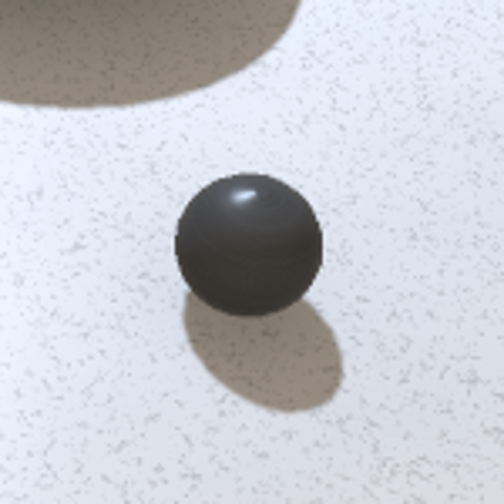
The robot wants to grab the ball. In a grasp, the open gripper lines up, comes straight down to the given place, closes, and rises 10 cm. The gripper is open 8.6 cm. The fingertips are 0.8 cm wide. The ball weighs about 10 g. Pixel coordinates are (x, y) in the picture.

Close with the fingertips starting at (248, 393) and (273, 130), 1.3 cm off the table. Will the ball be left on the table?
No
